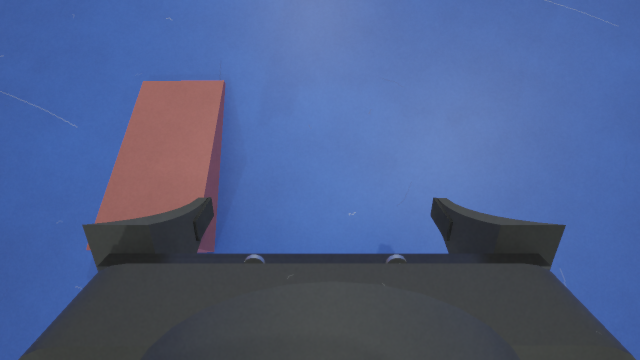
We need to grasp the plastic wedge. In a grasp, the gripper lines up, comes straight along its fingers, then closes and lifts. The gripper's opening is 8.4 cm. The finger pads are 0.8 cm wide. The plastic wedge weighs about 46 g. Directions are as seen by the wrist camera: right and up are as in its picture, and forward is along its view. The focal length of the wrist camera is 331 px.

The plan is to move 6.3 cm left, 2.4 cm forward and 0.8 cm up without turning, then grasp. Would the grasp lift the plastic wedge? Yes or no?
Yes

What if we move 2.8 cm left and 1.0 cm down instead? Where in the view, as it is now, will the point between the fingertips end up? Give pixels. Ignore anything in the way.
(249, 232)

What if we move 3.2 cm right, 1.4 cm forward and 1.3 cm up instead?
(397, 172)

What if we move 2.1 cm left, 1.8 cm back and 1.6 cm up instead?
(258, 161)
